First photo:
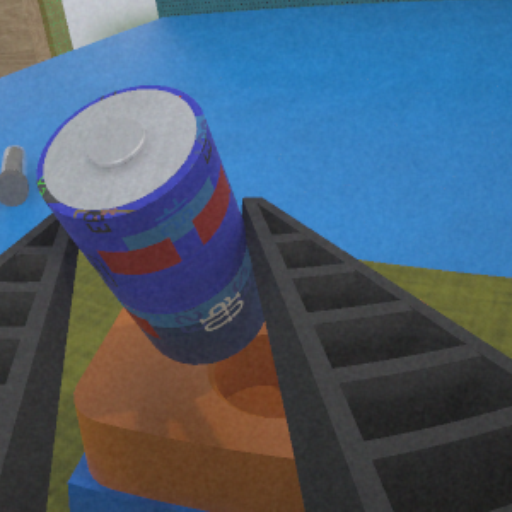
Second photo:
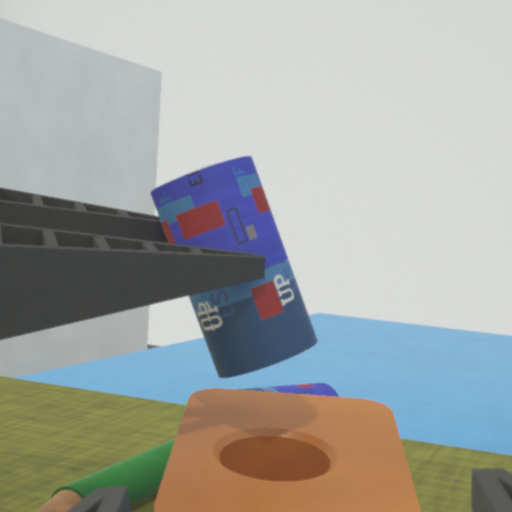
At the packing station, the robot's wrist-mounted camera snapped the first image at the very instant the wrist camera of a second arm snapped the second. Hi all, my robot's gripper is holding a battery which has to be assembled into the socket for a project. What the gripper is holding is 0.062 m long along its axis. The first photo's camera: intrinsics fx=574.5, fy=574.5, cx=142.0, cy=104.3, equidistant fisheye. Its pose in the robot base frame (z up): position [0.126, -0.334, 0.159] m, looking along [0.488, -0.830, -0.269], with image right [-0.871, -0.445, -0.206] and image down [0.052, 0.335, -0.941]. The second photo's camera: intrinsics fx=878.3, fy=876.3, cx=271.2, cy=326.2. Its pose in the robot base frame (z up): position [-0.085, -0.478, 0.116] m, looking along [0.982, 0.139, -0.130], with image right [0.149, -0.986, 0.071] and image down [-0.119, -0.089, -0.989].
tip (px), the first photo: (205, 306)
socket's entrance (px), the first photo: (274, 368)
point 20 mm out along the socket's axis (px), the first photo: (279, 314)
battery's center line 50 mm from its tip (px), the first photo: (138, 183)
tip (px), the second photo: (268, 359)
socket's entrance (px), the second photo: (275, 452)
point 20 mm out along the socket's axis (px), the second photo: (280, 390)
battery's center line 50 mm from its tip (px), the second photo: (213, 207)
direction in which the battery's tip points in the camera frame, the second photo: [0.34, 0.94, 0.10]
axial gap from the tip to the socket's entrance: 23 mm
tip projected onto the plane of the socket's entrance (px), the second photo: (263, 427)
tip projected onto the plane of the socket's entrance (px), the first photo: (205, 368)
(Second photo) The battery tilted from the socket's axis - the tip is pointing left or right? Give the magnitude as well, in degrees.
right, 24°
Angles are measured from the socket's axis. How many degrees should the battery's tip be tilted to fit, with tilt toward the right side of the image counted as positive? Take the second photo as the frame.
-24°
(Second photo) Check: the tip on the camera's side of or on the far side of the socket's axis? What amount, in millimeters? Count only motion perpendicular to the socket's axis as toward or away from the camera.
far side, 19 mm
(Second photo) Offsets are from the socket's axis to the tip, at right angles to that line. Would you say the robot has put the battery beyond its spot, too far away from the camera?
Yes
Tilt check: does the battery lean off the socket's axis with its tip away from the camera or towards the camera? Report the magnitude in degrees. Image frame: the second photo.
towards, 10°
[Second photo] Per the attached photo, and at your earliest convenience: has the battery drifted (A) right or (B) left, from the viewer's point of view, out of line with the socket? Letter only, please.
B
